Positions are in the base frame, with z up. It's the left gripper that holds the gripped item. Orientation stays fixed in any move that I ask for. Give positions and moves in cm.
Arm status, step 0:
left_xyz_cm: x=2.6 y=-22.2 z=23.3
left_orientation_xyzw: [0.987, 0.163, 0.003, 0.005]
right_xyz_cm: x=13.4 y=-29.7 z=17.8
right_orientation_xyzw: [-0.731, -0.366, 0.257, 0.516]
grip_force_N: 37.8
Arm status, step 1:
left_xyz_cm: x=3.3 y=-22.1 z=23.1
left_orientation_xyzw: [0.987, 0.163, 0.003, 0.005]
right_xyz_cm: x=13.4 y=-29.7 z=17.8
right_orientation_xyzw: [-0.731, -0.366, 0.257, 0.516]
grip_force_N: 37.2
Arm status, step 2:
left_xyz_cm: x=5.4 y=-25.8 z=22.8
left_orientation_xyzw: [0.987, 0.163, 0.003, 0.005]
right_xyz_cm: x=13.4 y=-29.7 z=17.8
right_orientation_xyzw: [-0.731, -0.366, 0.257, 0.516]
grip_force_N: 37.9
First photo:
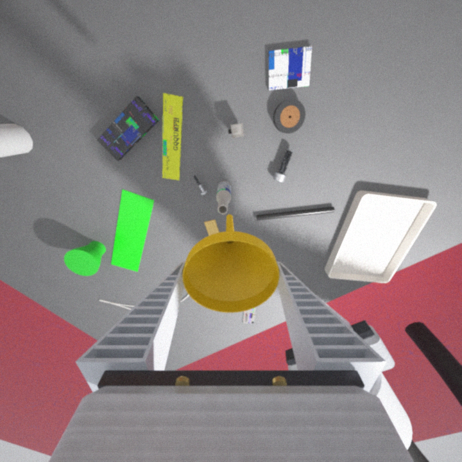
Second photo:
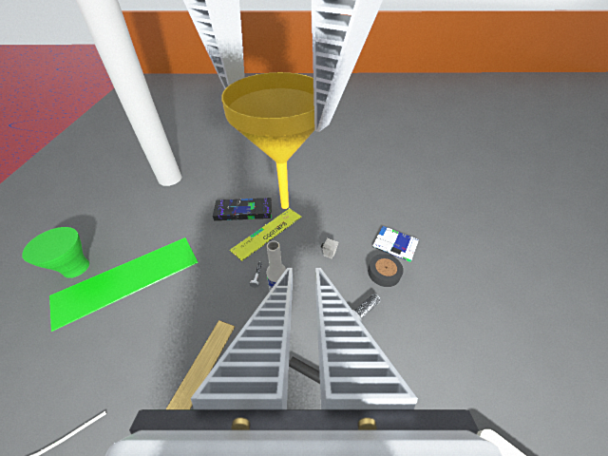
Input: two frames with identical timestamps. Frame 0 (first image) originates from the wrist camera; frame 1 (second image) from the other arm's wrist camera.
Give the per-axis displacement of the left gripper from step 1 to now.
x=2.1 y=-3.7 z=-0.3
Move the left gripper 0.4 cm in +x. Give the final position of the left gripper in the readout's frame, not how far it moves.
x=5.8 y=-25.8 z=22.8
